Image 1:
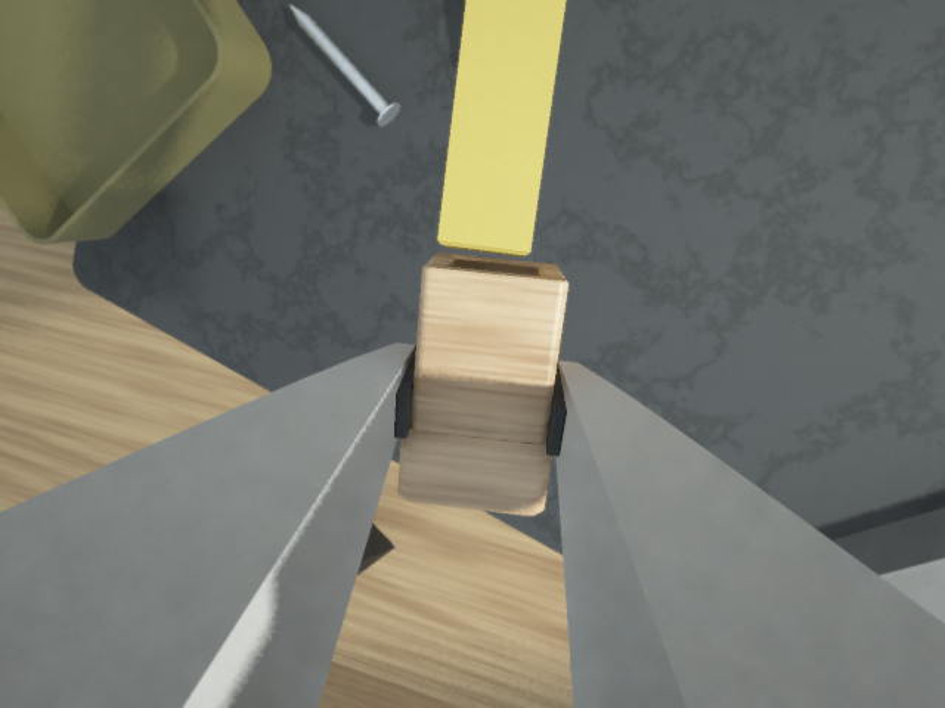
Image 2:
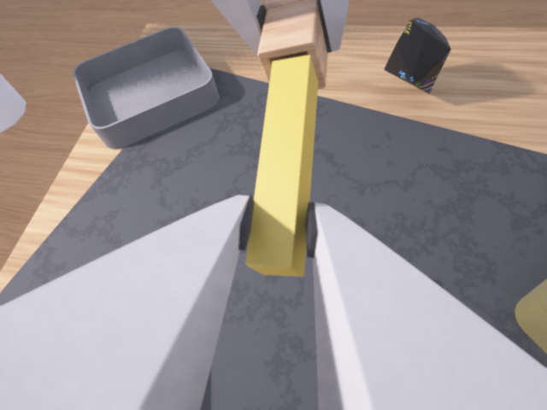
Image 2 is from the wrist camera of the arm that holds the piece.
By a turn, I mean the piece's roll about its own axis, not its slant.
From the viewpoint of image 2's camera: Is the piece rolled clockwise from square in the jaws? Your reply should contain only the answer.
no
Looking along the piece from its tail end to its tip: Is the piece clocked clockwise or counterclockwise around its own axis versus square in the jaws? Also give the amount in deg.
20 deg counterclockwise
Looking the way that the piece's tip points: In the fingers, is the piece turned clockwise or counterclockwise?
counterclockwise
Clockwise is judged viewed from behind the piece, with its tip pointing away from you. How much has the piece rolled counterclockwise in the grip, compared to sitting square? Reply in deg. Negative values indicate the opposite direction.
20
